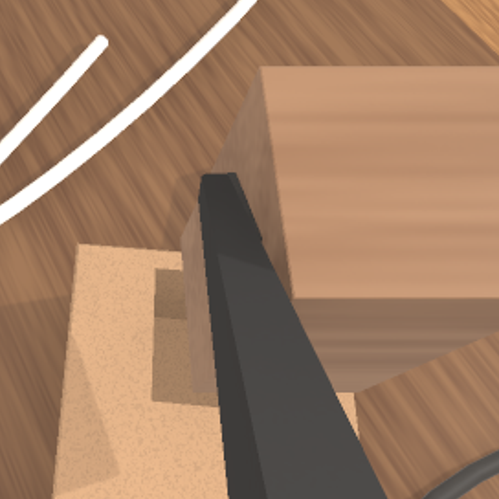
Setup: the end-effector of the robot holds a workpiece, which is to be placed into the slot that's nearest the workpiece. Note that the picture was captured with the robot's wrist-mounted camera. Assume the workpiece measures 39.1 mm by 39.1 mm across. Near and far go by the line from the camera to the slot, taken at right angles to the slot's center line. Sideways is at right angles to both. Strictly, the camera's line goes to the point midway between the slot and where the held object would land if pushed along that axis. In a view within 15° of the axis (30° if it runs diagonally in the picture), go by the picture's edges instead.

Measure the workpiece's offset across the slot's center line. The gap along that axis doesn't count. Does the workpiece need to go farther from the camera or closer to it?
Farther from the camera, by 3.0 mm.

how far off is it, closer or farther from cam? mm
closer, 3.0 mm

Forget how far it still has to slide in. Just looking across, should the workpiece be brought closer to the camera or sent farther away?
farther away

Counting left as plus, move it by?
6.1 mm

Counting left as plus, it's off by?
-6.1 mm

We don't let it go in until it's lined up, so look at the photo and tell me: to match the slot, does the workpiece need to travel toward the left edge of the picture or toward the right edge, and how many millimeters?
Toward the left edge, 6.1 mm

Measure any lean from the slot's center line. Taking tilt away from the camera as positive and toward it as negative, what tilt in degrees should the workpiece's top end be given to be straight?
+6.2°

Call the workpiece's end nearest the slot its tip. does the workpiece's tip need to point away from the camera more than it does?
no

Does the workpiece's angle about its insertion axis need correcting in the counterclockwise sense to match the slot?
No.

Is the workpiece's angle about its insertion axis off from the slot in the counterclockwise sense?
Yes.

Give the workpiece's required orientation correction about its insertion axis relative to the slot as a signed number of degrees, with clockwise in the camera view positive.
6.0°

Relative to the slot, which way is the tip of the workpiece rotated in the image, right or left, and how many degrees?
Left, 5.6 degrees

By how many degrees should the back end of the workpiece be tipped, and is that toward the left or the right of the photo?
5.6°, toward the left.
